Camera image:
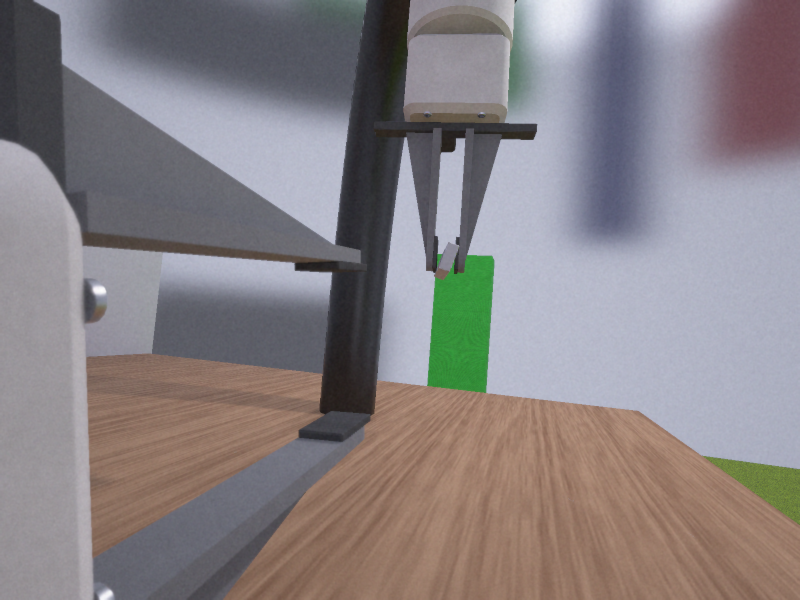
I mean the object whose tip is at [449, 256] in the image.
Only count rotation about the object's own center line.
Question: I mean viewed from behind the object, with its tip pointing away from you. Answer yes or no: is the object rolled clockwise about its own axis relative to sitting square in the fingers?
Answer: No
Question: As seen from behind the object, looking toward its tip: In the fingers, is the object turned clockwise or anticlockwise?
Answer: Anticlockwise
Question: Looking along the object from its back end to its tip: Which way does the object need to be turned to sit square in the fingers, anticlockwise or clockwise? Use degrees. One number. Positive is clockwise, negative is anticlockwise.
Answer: 17
